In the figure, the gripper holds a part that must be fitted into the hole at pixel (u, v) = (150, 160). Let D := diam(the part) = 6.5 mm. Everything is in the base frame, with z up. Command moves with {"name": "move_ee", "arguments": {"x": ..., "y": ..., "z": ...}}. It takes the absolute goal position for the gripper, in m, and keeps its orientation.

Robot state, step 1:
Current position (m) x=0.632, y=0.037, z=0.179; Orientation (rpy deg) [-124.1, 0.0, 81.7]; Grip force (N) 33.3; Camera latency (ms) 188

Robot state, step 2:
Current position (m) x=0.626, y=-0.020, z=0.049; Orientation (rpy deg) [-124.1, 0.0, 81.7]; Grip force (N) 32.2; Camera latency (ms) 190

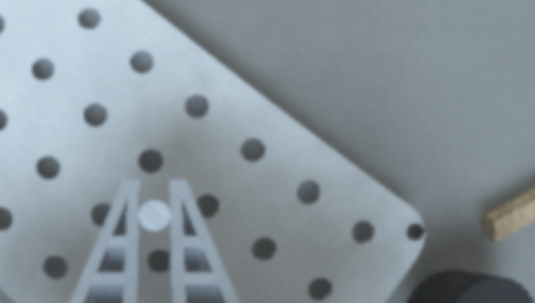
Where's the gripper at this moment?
x=0.626, y=-0.020, z=0.049
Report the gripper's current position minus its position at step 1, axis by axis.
x=-0.006, y=-0.057, z=-0.130
